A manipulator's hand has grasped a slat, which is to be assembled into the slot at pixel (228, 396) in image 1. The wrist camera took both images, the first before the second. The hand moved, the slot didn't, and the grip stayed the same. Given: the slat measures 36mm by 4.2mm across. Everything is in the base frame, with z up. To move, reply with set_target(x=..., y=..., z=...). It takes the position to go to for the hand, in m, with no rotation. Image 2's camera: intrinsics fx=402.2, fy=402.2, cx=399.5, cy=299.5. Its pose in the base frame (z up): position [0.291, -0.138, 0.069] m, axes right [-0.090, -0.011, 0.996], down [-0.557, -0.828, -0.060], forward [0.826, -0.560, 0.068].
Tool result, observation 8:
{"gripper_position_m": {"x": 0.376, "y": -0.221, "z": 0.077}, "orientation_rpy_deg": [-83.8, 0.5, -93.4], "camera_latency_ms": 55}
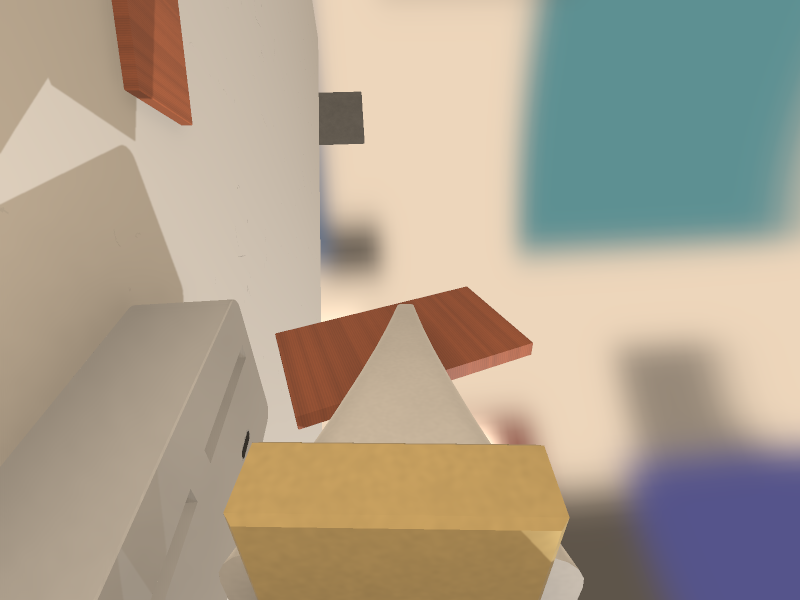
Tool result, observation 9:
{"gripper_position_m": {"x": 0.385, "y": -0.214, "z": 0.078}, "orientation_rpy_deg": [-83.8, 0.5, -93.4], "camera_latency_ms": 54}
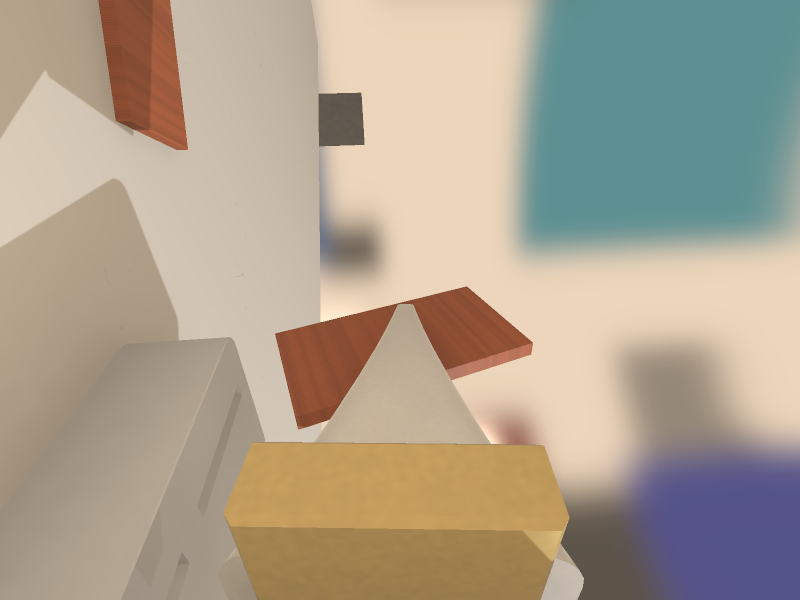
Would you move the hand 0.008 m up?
set_target(x=0.385, y=-0.214, z=0.086)
